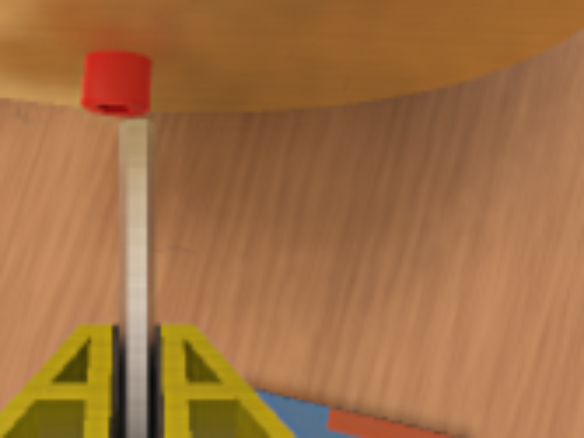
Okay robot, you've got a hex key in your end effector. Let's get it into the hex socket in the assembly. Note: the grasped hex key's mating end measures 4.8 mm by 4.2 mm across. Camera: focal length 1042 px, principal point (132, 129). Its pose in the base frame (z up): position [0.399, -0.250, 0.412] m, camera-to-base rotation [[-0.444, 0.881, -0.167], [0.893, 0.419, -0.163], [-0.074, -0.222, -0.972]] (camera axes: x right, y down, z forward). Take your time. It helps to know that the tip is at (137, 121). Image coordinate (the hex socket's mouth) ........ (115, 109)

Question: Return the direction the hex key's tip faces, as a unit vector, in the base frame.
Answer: [-0.89, -0.45, -0.09]
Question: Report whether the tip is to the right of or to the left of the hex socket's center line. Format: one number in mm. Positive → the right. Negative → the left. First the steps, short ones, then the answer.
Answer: Tip at (137, 121), hex socket at (115, 109)
Gap along the axis ≈ 1.4 mm
Pushed straight in, it lands at (137, 111)
Its miss has a component of 22.6 px to the right
Scale that way ≈ 7.47 px/mm
Offset = 22.6 / 7.47 = 3.0 mm
So: +3.0
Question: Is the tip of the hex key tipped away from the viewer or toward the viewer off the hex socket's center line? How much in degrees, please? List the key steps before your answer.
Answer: If it were straight, the hex key would be seen about 77° from end-on
It's seen about 72° from end-on
Its tail end leans 77 - 72 = 5° toward the viewer, so its tip points away from the viewer
So: Away, 5 degrees
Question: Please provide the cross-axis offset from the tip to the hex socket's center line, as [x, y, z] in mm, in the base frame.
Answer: [1.1, -2.8, 0.5]
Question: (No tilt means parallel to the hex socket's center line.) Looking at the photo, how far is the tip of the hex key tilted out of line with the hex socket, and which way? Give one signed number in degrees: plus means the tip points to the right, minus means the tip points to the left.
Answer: -4°
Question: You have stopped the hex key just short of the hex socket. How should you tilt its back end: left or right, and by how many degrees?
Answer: Left, 4°
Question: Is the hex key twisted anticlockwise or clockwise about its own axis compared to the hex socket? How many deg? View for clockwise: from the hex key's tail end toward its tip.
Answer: Unclear from this view: somewhere between 17 degrees clockwise and 28 degrees anticlockwise. A closer look or another angle would help.
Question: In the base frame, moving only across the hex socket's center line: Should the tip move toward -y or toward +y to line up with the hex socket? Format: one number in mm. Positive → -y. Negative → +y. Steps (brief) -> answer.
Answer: Move to the right ≈ -3.0 mm, along [-0.38, 0.92, -0.10]
Move away from the viewer ≈ -0.2 mm, along [0.04, -0.09, -1.00]
y: -3.0 × 0.92 + -0.2 × -0.09 = -2.7 mm
So: +2.7
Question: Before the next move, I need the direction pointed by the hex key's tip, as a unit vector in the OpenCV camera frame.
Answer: [0.00, -0.95, 0.31]
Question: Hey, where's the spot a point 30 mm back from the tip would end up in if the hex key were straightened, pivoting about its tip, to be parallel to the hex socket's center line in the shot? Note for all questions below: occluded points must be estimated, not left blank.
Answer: (121, 350)
